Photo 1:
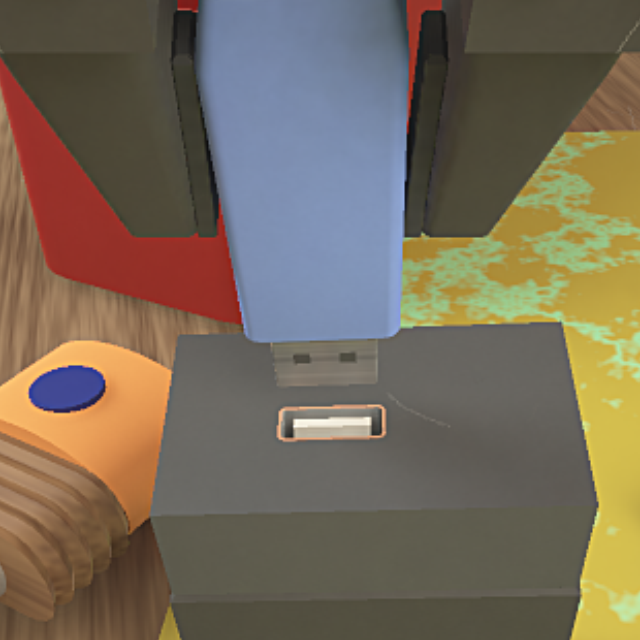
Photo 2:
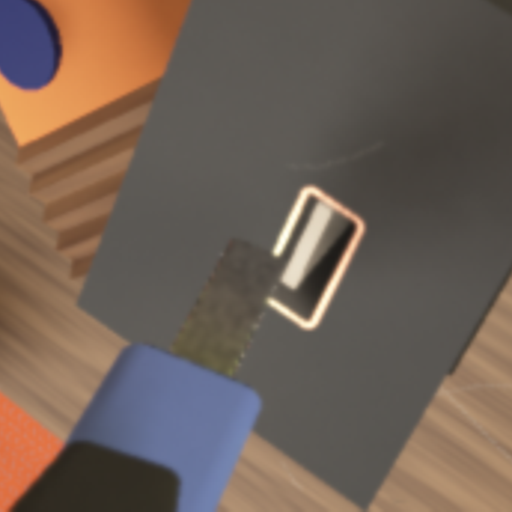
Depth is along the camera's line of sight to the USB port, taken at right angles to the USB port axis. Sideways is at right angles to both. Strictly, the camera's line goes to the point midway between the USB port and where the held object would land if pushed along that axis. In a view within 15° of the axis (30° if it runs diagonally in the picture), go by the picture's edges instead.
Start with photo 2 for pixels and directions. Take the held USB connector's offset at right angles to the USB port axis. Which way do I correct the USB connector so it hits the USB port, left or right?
right

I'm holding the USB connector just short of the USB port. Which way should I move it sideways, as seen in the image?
Right.

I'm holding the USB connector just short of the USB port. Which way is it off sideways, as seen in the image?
Left.

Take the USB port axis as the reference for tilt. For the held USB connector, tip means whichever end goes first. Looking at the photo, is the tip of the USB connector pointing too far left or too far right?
It's pointing too far left.

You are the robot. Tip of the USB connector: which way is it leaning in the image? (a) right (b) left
b

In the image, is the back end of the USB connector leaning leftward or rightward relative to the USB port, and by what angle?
Rightward, 13°
